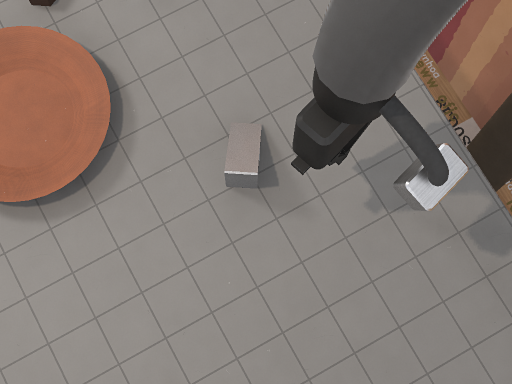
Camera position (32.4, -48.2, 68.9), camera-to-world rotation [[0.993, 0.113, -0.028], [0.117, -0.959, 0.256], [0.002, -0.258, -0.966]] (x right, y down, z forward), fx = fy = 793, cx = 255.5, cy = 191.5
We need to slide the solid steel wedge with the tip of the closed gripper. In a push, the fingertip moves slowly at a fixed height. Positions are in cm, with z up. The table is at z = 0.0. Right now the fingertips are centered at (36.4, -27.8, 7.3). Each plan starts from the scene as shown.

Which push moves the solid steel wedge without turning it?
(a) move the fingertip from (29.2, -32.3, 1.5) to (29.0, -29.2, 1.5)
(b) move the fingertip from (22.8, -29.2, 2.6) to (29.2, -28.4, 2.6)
(a)

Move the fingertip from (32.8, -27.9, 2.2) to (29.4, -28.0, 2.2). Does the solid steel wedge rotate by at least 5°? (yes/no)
yes

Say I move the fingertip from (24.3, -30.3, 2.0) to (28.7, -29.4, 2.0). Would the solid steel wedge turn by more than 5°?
Yes
